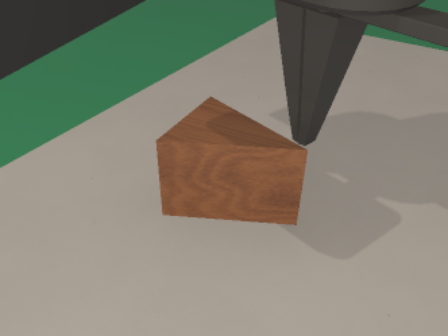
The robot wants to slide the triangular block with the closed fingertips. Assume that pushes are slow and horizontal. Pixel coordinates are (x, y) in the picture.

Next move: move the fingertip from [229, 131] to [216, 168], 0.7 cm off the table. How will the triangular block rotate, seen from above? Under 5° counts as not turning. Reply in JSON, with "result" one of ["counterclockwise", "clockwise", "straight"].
{"result": "counterclockwise"}
